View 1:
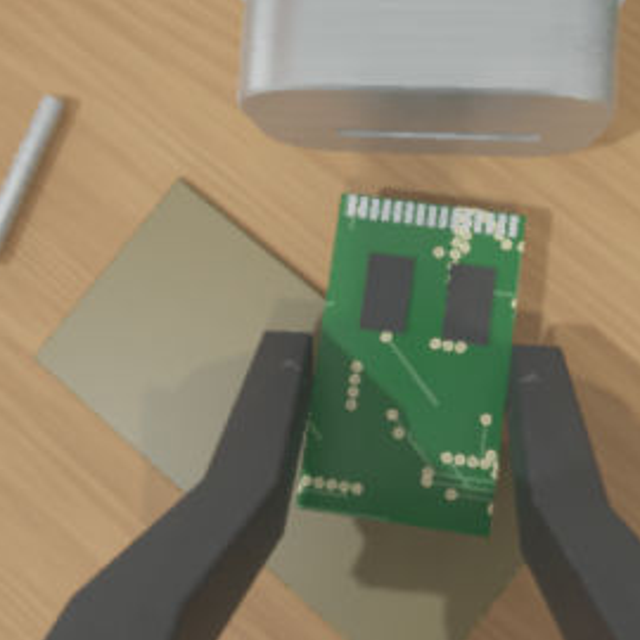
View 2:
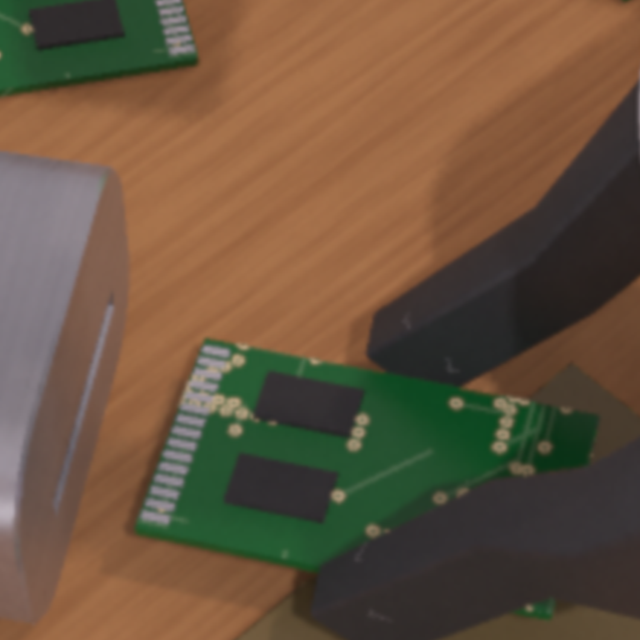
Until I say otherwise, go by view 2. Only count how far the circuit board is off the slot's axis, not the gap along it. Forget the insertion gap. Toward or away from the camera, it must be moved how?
Toward the camera
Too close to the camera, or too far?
Too far.
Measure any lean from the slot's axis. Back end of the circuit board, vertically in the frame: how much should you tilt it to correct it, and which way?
3°, up
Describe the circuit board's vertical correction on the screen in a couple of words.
Move it up
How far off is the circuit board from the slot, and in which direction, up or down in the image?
2.7 mm down
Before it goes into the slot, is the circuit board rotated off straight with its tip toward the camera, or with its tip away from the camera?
It's rotated with its tip away from the camera.
